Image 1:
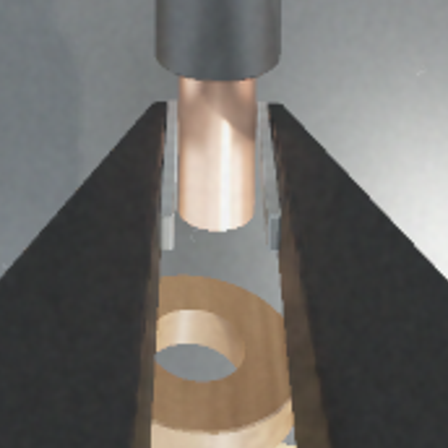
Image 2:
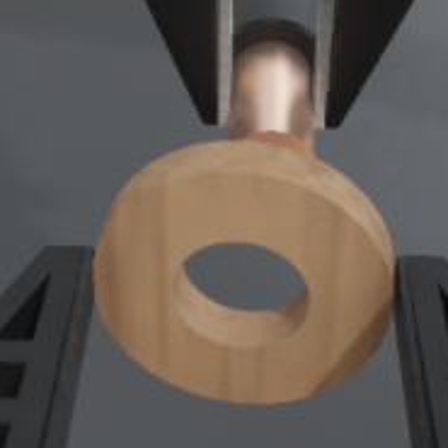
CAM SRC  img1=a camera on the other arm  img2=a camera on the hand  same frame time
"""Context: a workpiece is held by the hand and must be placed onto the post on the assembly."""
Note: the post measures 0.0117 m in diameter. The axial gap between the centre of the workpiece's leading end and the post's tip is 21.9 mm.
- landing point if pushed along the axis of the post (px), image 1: (197, 214)
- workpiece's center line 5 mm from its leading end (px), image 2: (241, 289)
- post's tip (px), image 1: (216, 207)
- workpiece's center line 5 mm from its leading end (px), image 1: (193, 371)

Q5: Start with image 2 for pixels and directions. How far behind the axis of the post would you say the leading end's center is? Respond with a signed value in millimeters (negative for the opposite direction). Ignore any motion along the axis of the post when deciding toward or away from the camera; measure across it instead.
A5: -1.9

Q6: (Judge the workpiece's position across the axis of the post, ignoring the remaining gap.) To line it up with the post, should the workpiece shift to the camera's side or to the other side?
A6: the other side
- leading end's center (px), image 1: (196, 343)
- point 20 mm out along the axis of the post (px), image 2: (271, 263)
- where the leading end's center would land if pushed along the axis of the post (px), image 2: (249, 155)
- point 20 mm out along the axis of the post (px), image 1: (215, 324)
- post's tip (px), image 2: (271, 167)

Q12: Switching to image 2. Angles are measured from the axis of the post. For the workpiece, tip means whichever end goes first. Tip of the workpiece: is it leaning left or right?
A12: Right.

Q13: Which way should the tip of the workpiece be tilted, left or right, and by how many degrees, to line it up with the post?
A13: Left, 6 degrees
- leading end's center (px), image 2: (246, 261)

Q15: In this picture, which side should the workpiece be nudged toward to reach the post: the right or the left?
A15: It should be nudged toward the right.
